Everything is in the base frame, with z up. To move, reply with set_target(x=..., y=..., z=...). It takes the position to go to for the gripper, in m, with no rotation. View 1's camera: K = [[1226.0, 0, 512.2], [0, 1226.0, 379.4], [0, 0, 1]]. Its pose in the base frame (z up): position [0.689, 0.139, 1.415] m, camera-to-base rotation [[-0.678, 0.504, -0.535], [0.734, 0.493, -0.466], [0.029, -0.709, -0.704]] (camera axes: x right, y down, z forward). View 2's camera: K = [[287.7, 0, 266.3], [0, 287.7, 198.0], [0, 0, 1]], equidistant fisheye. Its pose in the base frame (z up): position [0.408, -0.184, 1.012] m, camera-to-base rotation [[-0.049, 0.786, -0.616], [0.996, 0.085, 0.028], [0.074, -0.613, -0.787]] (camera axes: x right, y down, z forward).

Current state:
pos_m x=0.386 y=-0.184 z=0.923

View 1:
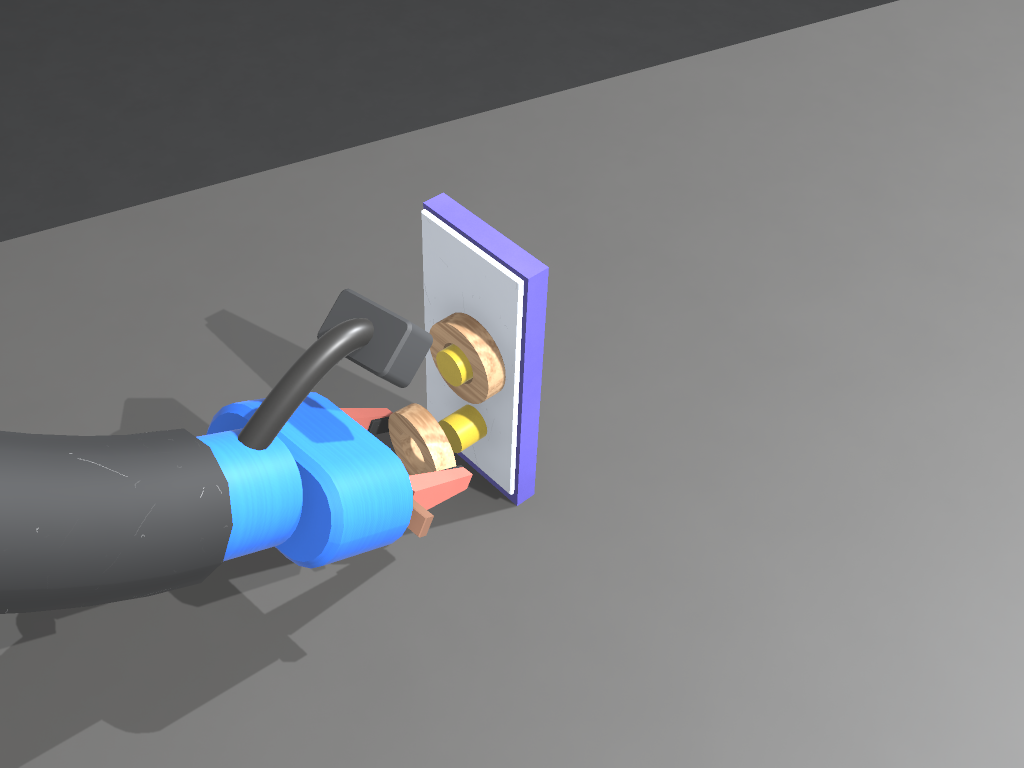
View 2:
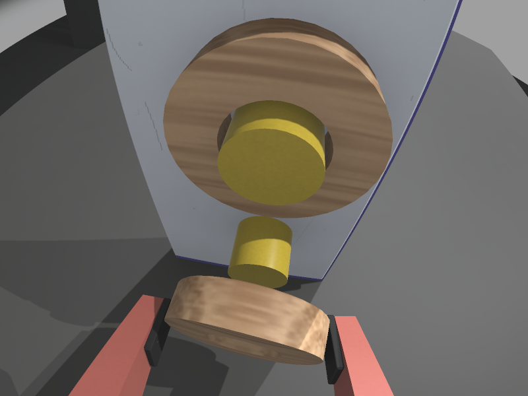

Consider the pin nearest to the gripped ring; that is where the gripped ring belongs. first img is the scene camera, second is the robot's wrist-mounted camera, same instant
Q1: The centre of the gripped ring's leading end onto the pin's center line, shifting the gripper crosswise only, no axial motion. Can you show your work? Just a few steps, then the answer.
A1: Now at x=0.386 y=-0.184 z=0.923
Move by x=0.000 y=0.000 z=-0.004
x: 0.386 + 0.000 = 0.386
y: -0.184 + 0.000 = -0.184
z: 0.923 - 0.004 = 0.919
So: set_target(x=0.386, y=-0.184, z=0.919)
